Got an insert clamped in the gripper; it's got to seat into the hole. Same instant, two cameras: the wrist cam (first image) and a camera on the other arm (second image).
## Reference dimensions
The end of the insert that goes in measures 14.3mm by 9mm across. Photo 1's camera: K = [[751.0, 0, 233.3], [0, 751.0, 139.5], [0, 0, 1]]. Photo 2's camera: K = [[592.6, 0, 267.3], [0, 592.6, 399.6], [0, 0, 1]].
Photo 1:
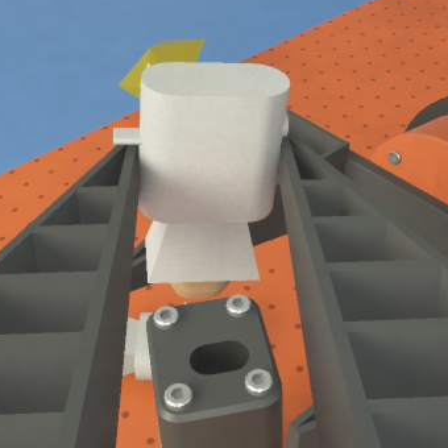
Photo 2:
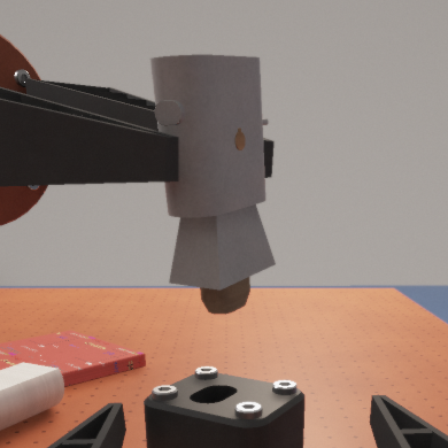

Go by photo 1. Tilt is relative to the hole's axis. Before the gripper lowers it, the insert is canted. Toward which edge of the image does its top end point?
Right
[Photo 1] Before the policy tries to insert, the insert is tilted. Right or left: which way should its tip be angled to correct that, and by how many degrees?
Right, 7 degrees
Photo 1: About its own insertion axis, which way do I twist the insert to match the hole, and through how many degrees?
Counterclockwise, through 3 degrees.
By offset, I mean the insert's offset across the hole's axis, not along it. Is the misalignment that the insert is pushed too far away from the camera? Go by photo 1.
Yes
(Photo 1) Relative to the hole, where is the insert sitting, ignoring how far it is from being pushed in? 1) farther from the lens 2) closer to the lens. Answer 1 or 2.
1
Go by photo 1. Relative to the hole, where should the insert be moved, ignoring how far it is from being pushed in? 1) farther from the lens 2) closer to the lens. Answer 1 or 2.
2
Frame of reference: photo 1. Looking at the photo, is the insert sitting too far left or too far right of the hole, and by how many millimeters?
Too far left, 3.6 mm
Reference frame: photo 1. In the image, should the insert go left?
No
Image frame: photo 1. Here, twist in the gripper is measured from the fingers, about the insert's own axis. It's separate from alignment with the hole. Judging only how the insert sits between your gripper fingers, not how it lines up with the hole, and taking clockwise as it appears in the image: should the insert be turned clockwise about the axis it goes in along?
Yes
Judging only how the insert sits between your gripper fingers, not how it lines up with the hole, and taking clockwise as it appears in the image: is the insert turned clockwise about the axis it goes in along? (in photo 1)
No
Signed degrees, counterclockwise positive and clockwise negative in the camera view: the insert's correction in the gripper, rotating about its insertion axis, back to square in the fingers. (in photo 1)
-5°
